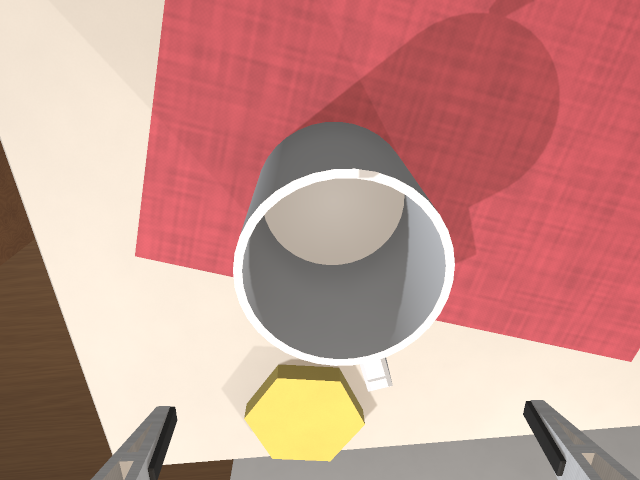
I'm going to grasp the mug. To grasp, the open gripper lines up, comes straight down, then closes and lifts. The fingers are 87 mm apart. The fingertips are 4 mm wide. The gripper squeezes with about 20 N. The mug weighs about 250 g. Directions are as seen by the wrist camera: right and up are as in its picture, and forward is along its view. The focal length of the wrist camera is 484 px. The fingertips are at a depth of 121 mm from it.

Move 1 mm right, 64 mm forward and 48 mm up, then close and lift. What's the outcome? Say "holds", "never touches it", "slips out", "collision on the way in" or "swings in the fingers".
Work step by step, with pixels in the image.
Open fingertips: [227, 227] and [454, 225]
Their height above the table: 87 mm
Way in: clear.
The fingers overlap it by 5 mm from their tips.
Width at the pads: 77 mm
Once gripped, the pads press on it about 20° from head-on.
Weight: about 250 g
Center of mass: [339, 235], 26 mm horizontally from the middle of where it's gripped
The pads can hold that.
Answer: holds

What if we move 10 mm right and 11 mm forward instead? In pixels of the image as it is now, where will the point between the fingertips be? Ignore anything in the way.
[384, 396]

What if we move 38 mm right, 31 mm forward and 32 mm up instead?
[467, 273]

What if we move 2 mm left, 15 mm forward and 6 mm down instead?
[340, 412]

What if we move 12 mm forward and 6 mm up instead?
[348, 372]

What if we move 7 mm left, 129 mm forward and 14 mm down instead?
[321, 349]
